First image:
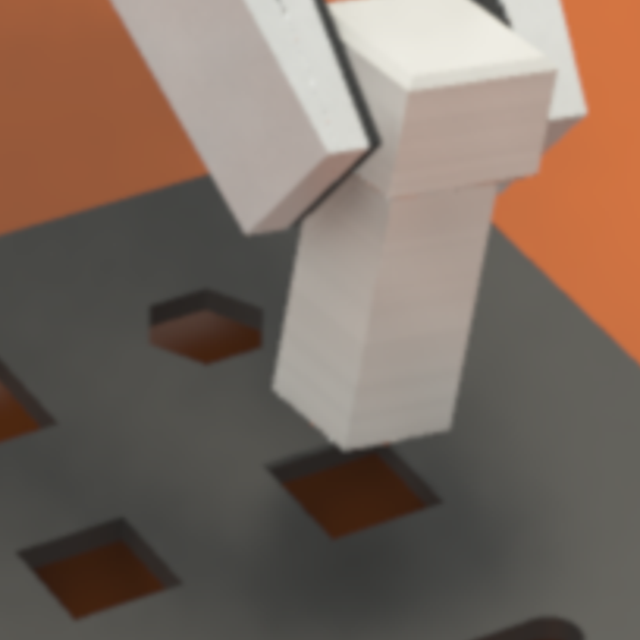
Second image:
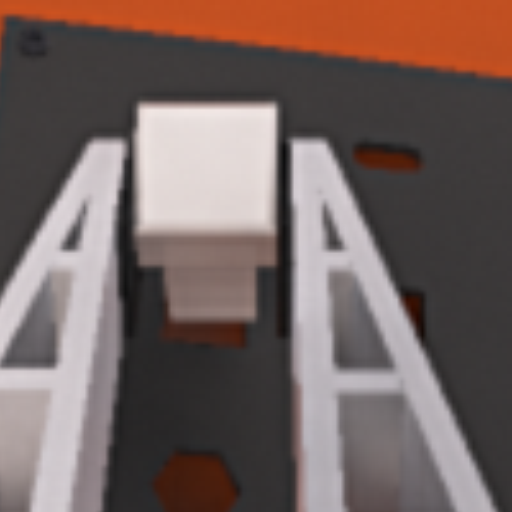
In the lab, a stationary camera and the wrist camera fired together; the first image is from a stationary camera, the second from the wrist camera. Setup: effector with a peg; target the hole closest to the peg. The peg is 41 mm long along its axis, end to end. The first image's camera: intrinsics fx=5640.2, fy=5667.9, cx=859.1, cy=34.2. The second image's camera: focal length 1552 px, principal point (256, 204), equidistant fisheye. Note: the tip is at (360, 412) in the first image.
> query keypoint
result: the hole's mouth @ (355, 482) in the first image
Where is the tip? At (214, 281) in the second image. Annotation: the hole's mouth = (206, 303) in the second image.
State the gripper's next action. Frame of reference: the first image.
Swing the peg's rear end 6° left and 9° towards the camera, pivoting on its tip. Turn it 2° clockwise, as seen from its rear end. Then guide it straight in.
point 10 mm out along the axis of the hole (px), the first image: (361, 400)
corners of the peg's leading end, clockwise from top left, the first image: (272, 392), (376, 372), (448, 432), (343, 453)
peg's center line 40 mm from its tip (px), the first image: (431, 40)
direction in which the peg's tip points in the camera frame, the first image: [-0.20, 0.90, 0.39]
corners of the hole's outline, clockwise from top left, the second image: (167, 261), (248, 270), (245, 346), (162, 338)
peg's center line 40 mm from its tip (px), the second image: (206, 167)
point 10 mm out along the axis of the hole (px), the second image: (215, 277)
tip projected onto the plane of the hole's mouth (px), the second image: (206, 304)
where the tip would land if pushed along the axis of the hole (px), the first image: (355, 482)
